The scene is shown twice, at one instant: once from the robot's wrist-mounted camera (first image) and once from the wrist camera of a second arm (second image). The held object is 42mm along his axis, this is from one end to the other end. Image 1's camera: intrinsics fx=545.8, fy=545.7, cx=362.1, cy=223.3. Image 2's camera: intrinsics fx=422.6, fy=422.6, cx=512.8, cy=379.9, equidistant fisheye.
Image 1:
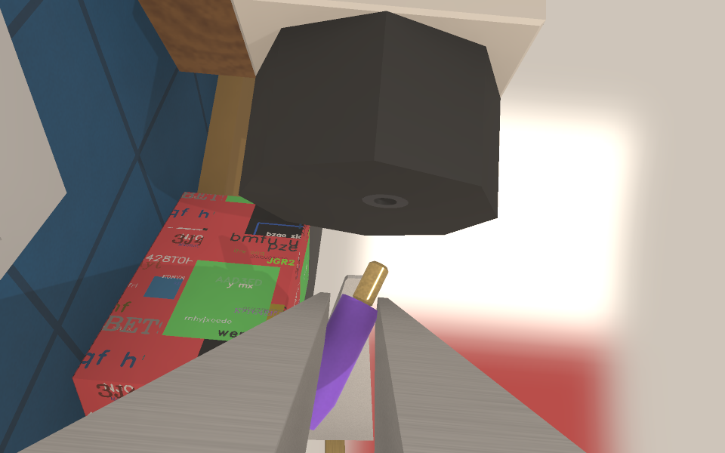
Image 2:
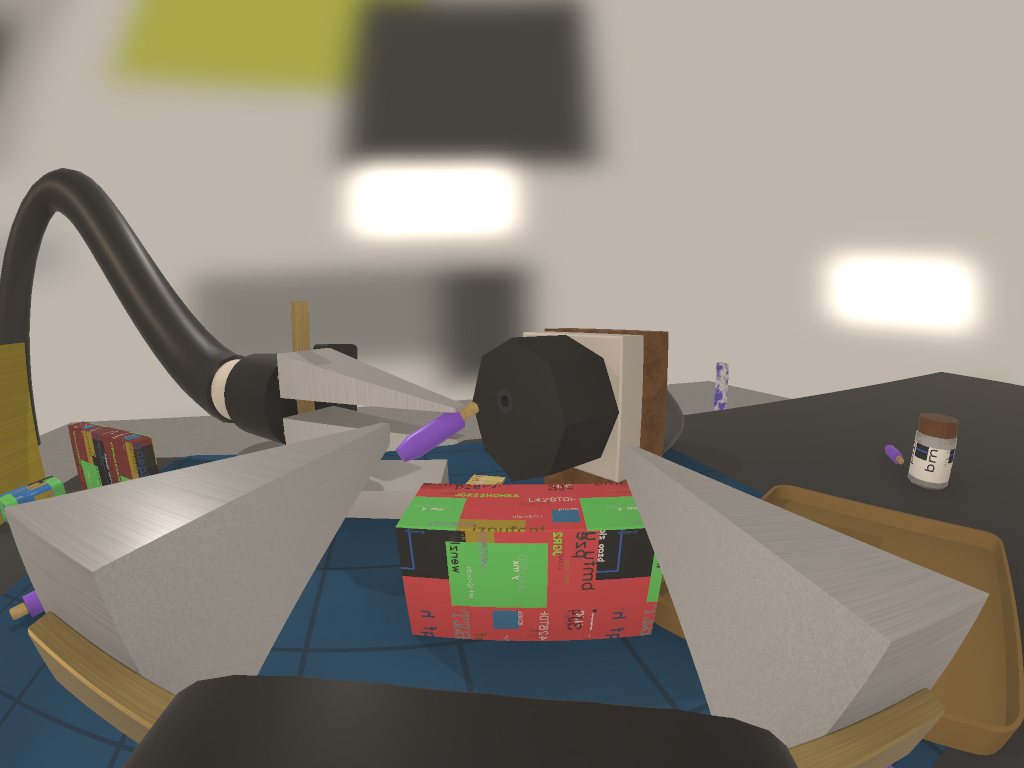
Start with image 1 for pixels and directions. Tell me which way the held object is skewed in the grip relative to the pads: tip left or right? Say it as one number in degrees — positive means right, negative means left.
22
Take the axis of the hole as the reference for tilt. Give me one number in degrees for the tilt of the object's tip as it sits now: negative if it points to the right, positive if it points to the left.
-22°
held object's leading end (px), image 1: [380, 264]
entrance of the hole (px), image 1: [385, 201]
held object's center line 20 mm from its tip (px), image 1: [344, 336]
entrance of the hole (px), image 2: [504, 401]
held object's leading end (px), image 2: [476, 406]
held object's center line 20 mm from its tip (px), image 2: [442, 428]
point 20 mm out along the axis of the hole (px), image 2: [470, 407]
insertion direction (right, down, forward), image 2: [0.78, -0.10, 0.61]
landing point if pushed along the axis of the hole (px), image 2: [504, 401]
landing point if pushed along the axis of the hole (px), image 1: [385, 201]
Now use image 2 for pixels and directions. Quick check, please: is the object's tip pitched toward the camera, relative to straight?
Yes
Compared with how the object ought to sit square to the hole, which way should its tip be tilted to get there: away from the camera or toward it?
Away from the camera
